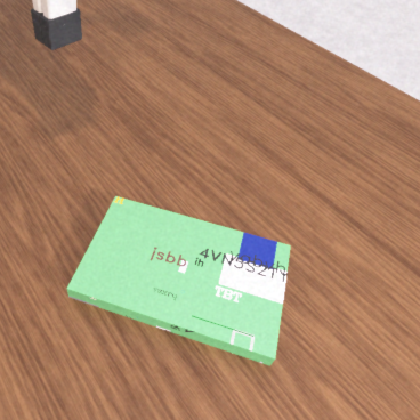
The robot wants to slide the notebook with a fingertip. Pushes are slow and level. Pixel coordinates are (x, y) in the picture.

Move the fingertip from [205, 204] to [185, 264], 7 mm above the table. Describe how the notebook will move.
It slides along with almost no turn.
